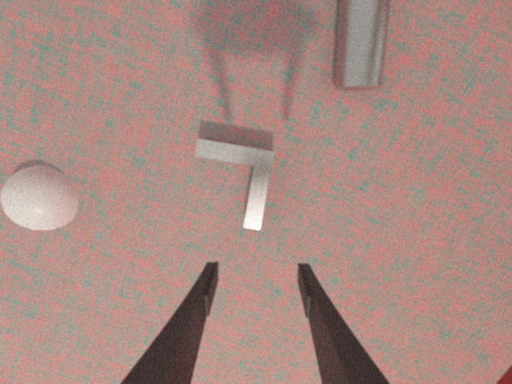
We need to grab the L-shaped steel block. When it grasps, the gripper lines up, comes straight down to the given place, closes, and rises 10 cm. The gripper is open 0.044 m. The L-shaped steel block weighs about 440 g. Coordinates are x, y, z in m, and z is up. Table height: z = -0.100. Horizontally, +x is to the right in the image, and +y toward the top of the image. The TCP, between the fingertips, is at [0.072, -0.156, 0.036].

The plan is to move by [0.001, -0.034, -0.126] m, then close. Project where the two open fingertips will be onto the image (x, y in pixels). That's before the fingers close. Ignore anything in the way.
[239, 234] and [280, 235]

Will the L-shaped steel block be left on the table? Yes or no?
Yes
